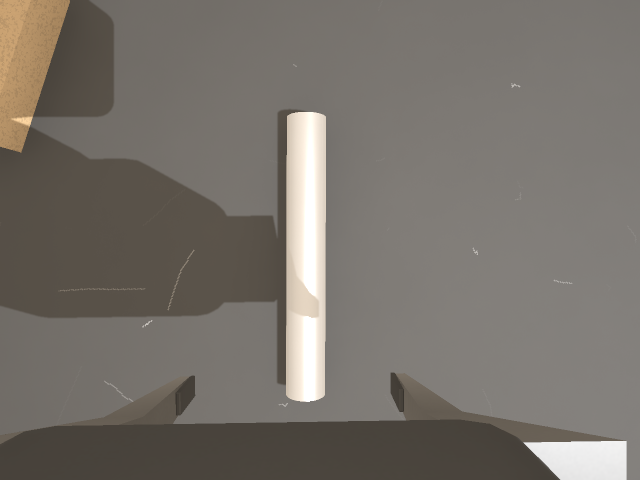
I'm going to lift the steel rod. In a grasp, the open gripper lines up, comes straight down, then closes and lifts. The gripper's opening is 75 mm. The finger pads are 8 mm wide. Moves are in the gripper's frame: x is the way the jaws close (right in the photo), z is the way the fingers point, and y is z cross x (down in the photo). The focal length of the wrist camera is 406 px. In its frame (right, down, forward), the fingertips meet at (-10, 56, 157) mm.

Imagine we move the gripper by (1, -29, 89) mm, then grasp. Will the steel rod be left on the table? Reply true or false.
false

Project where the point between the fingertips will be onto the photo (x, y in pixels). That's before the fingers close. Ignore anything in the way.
(302, 282)

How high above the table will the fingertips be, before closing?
4 mm

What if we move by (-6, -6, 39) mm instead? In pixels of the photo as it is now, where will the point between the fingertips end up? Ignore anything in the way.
(285, 342)

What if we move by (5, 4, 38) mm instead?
(308, 362)

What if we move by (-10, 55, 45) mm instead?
(278, 460)

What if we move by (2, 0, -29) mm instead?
(292, 417)

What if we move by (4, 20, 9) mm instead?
(303, 424)

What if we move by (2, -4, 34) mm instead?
(300, 347)

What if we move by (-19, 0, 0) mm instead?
(244, 384)
